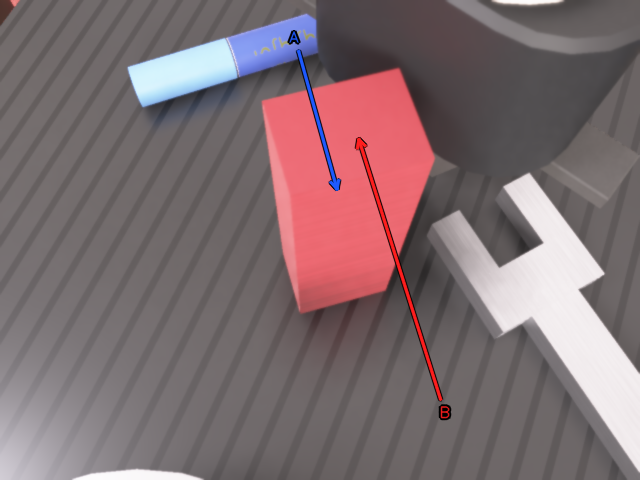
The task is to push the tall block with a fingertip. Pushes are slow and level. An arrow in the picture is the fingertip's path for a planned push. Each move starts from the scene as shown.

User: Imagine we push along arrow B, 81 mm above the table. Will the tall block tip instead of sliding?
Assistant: Yes

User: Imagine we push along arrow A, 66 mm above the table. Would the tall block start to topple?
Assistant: Yes
